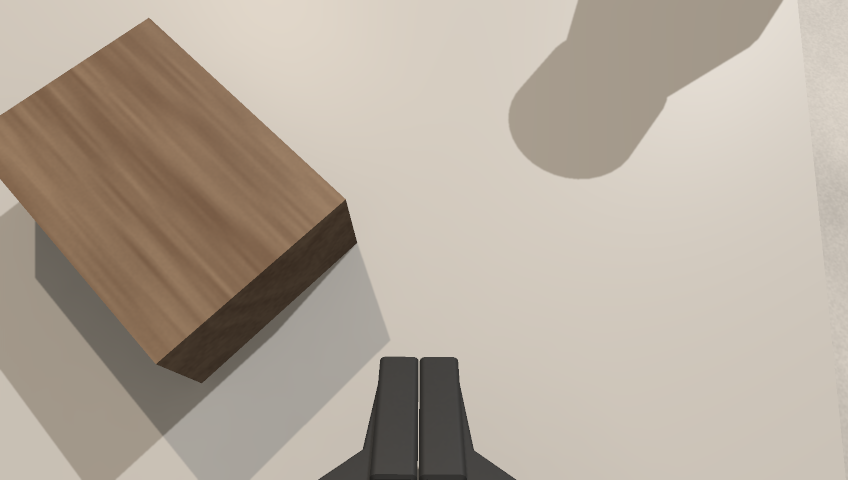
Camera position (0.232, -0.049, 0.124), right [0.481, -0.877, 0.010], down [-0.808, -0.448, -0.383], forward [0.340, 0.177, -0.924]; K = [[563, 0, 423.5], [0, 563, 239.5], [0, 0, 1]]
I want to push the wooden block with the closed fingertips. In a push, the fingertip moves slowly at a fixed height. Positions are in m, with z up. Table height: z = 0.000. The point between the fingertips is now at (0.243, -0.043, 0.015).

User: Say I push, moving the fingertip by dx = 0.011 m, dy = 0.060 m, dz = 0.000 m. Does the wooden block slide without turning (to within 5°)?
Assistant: Yes
